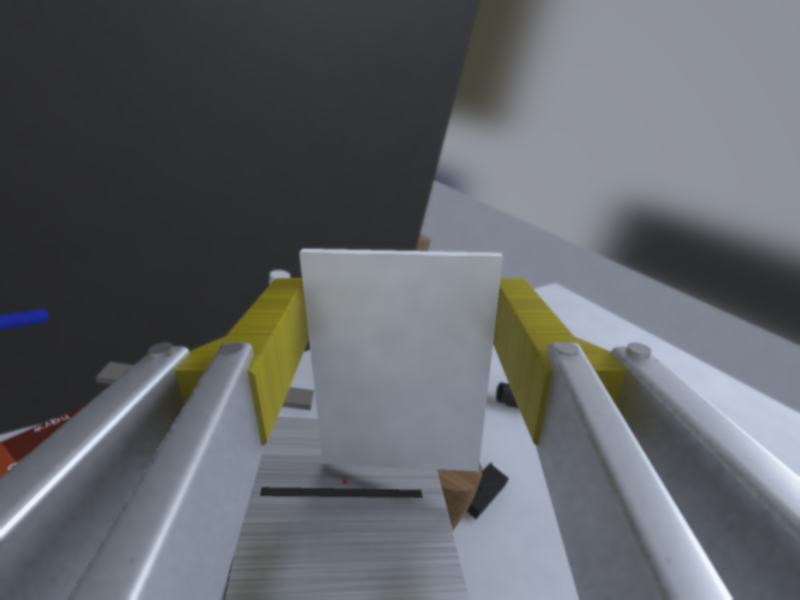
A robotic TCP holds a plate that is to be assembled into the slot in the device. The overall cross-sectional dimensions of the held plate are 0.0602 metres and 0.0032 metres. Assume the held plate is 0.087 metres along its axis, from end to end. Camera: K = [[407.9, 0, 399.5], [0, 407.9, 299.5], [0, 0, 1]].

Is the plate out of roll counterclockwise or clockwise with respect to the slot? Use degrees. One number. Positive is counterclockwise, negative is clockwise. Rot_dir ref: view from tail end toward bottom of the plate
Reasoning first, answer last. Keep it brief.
Across its bottom, its midline runs from [323, 460] to [478, 468]
Matched to the slot, that would run from [321, 473] to [474, 455]
So it's rolled about 12° clockwise
Answer: -12
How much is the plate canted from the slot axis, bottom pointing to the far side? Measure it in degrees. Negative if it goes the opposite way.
-1
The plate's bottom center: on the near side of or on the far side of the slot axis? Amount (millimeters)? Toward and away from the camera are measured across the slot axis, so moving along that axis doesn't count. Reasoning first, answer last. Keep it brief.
Bottom at [400, 464], slot at [345, 492]
Gap along the axis ≈ 8.7 mm
Pushed straight in, it lands at [395, 479]
Its miss has a component of 27.9 px to the far side
Scale that way ≈ 2.24 px/mm
Offset = 27.9 / 2.24 = 12.5 mm
Answer: far side, 12.5 mm
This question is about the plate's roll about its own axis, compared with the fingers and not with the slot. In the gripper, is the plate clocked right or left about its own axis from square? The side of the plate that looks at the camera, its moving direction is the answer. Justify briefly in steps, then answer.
Across its bottom, its midline runs from [323, 460] to [478, 468]
Square in the fingers, that would run from [322, 464] to [477, 464]
So it's rolled about 4° left
Answer: left
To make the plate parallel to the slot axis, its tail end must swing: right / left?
right
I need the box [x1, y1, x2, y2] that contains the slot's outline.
[259, 487, 422, 497]
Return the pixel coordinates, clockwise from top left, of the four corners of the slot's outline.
[261, 487], [421, 489], [422, 497], [259, 496]
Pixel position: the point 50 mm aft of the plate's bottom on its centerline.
[400, 355]
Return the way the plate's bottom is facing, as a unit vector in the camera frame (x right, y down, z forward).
[0.00, 0.90, 0.43]
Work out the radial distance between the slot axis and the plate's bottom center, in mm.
21.3 mm
